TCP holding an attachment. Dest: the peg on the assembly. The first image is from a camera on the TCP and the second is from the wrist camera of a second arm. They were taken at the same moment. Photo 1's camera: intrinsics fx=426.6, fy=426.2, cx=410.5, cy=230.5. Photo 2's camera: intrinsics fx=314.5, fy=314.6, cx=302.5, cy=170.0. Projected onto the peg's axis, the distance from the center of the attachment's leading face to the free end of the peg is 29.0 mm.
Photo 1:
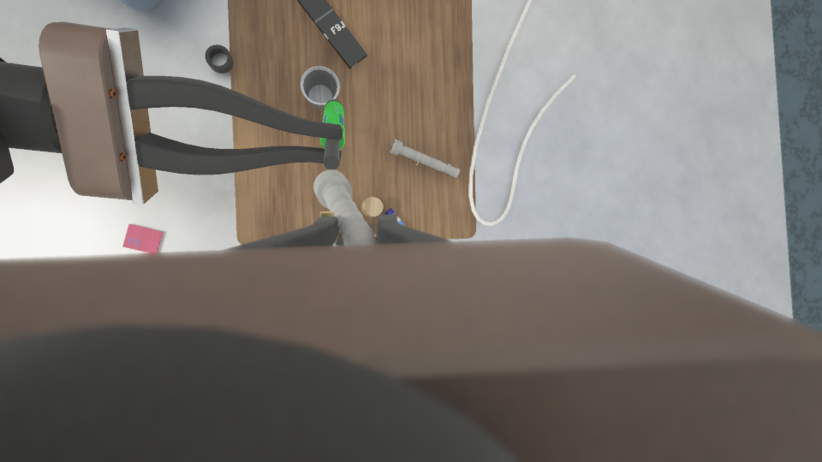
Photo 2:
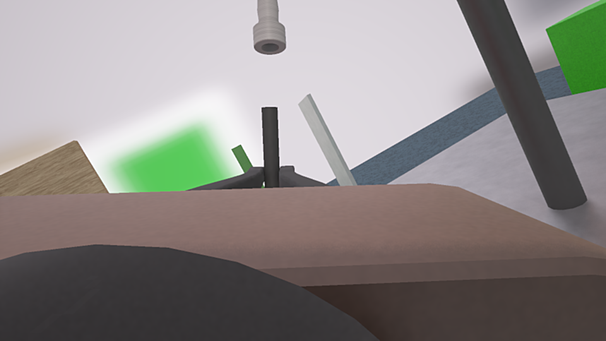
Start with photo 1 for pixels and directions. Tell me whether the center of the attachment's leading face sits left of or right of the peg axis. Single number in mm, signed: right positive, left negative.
0
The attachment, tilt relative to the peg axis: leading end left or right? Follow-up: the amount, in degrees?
12° left
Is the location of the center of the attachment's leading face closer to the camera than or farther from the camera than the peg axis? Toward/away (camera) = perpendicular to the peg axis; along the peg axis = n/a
Farther
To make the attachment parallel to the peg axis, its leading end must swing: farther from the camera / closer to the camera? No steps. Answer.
Closer
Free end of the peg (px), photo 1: [331, 163]
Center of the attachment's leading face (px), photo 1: [330, 185]
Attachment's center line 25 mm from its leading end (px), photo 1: [341, 206]
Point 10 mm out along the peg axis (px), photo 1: [331, 169]
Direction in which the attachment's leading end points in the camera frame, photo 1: [-0.35, -0.44, 0.83]
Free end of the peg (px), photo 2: [269, 107]
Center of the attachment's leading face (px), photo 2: [270, 47]
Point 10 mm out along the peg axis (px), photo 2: [268, 87]
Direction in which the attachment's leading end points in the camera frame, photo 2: [0.06, 0.99, -0.09]
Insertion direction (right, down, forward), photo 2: [0.03, 0.99, 0.11]
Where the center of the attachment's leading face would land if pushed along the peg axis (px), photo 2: [272, 107]
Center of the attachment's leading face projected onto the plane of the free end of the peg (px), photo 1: [331, 165]
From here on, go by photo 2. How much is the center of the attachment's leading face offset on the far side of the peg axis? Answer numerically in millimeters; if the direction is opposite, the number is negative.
0
